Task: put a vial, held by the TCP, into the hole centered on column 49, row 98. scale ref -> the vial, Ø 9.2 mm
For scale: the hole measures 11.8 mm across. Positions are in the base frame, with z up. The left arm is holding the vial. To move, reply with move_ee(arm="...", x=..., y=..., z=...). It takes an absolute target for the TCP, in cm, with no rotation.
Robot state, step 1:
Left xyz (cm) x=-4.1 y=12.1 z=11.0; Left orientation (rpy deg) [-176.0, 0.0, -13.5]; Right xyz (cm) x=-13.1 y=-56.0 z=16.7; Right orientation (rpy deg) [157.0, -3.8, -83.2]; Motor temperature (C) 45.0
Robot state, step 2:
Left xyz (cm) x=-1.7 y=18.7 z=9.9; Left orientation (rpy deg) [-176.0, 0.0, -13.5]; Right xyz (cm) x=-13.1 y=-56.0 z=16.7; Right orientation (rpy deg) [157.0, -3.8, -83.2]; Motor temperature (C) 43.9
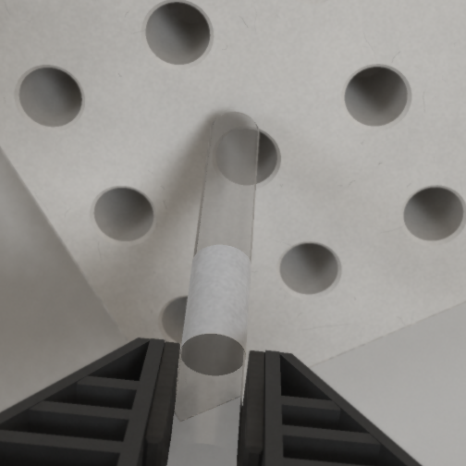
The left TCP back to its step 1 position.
move_ee(arm="left", x=-4.1, y=12.1, z=11.0)
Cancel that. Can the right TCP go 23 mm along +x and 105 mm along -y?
move_ee(arm="right", x=-10.8, y=-66.5, z=16.7)
